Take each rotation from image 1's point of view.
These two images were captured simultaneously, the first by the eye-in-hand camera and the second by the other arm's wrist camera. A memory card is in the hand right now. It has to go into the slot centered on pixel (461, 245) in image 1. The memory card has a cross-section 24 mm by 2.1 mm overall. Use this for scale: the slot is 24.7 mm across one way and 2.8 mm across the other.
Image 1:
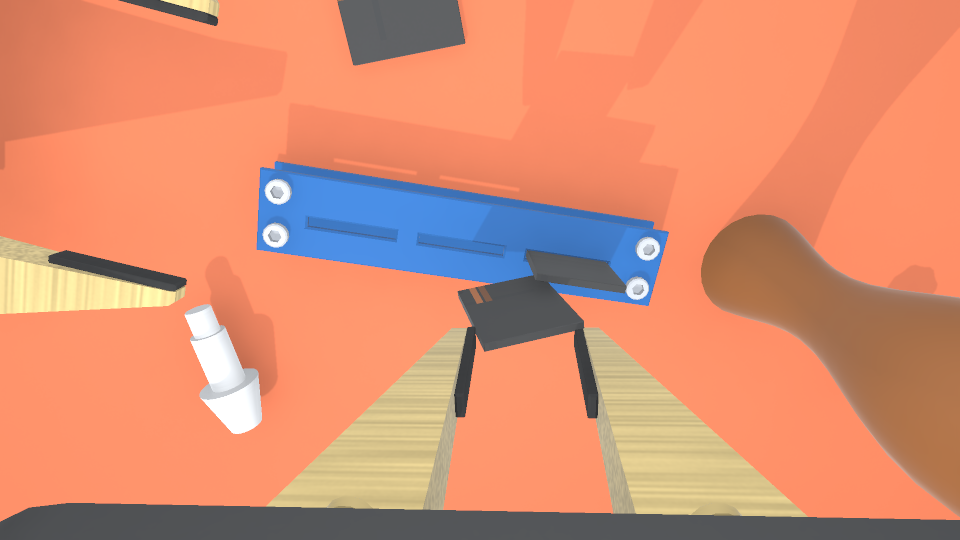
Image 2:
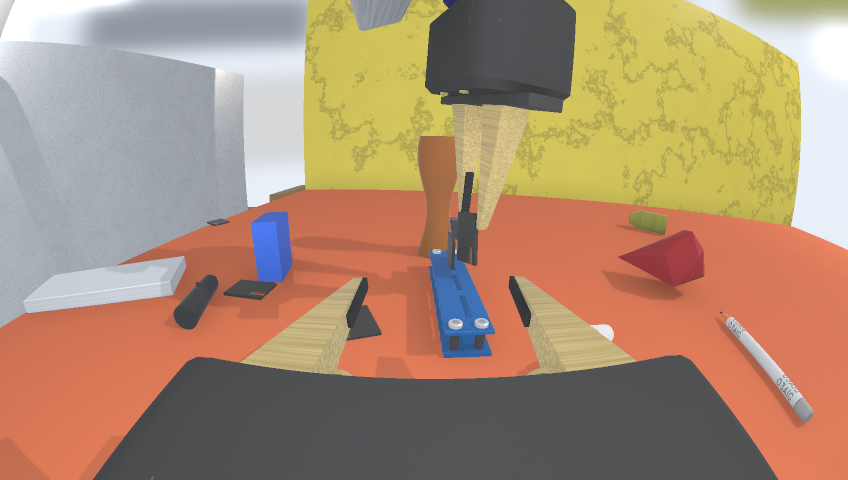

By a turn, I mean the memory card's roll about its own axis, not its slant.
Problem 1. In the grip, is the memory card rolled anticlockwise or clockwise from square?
anticlockwise
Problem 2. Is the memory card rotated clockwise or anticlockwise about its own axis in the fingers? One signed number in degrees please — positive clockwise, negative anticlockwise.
-5
